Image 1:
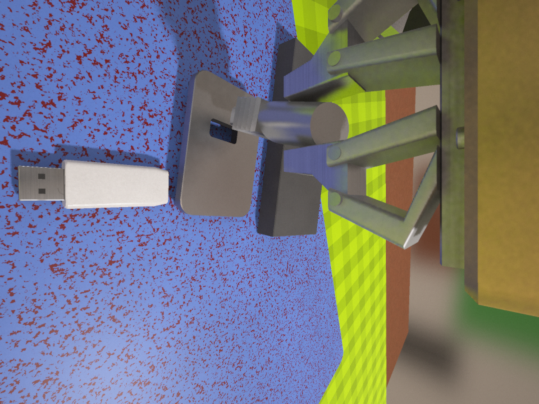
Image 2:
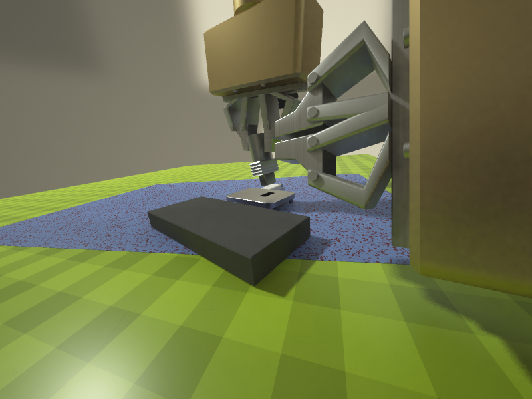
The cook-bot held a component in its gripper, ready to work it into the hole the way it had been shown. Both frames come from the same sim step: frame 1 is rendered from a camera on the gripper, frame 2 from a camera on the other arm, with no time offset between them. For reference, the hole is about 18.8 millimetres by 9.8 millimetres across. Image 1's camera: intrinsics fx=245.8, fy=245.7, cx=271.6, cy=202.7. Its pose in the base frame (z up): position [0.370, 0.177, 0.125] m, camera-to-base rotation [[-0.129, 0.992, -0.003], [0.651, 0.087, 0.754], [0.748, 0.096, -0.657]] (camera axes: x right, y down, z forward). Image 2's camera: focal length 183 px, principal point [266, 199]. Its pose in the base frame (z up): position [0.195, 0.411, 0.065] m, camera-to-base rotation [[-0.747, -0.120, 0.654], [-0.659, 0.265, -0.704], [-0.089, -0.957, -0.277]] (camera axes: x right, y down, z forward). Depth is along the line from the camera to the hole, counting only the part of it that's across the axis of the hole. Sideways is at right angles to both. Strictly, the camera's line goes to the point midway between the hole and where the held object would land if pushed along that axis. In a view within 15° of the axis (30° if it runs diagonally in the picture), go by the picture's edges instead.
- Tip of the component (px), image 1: [244, 120]
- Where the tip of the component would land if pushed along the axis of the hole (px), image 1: [229, 122]
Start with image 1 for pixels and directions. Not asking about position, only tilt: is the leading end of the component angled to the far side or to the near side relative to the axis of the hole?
Far side
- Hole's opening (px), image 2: [267, 194]
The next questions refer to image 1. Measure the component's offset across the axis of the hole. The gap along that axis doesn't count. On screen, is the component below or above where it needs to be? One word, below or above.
above
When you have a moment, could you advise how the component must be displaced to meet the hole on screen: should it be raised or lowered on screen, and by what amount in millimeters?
Lowered, 4.3 mm
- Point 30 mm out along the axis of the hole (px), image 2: [264, 168]
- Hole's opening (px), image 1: [224, 131]
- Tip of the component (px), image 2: [268, 184]
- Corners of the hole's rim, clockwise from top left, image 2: [258, 195], [269, 191], [275, 192], [265, 196]
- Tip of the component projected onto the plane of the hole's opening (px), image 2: [269, 195]
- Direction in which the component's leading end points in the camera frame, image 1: [-0.71, -0.28, 0.64]
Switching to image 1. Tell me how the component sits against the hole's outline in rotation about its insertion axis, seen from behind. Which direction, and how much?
Counterclockwise, 4 degrees
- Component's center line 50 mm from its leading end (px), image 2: [258, 138]
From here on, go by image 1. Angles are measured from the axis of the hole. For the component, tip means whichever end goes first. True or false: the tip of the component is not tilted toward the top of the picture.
False
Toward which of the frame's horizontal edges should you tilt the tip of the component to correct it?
Toward the bottom edge
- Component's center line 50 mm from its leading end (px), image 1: [324, 127]
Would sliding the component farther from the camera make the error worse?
Yes
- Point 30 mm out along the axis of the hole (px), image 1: [263, 125]
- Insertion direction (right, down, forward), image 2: [0.09, 0.96, 0.28]
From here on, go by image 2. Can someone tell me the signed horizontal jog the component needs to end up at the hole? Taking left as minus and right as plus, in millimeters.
-2.8 mm
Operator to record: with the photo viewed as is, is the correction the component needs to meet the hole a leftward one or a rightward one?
Leftward
